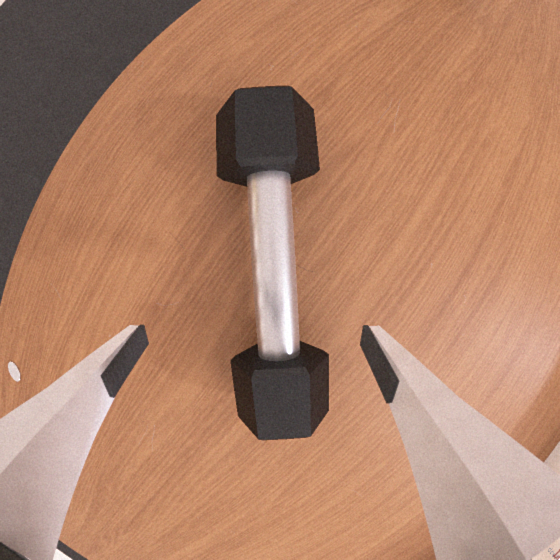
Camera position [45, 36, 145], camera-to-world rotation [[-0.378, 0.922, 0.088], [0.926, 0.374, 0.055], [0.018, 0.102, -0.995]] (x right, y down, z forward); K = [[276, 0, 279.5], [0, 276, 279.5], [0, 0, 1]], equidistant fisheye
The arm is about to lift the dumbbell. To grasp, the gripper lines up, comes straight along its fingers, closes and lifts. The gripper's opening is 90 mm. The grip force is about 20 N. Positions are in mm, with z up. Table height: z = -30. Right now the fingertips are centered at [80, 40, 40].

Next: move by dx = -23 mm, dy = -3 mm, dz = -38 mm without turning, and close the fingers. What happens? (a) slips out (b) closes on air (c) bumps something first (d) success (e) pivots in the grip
a
